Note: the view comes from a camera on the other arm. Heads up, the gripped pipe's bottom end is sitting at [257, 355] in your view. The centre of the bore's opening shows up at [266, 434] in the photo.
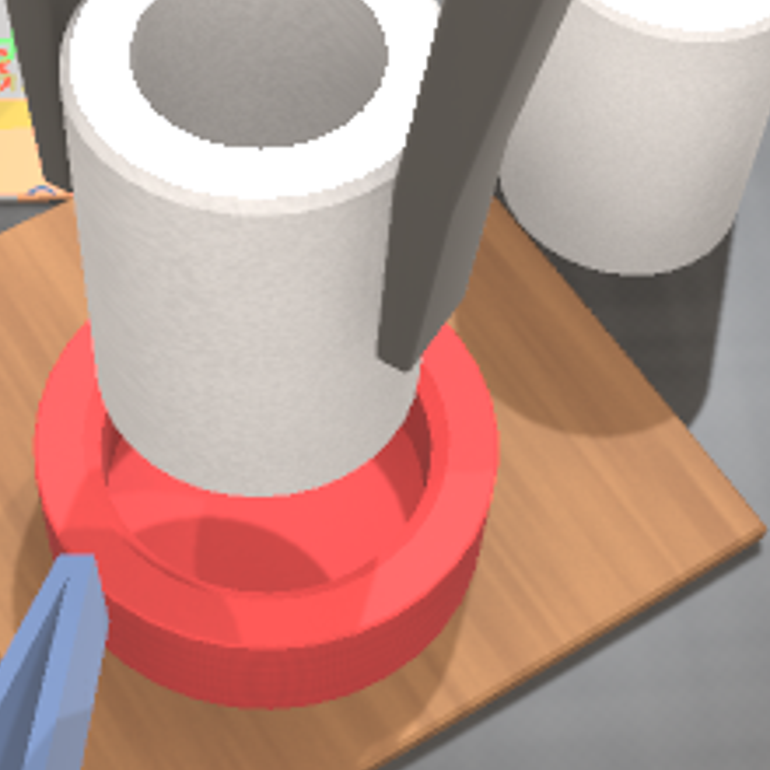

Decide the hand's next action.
It's lined up and straight, so guide it straight in.
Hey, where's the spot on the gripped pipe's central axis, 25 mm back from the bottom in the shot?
[258, 222]
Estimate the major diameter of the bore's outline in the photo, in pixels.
333
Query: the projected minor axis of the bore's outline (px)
285
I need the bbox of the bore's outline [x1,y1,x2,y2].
[100, 298, 432, 583]
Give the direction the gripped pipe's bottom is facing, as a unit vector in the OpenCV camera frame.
[-0.02, 0.49, 0.87]
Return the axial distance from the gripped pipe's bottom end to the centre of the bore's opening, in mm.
19
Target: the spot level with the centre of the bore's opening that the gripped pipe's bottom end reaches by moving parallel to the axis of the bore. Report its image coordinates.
[257, 439]
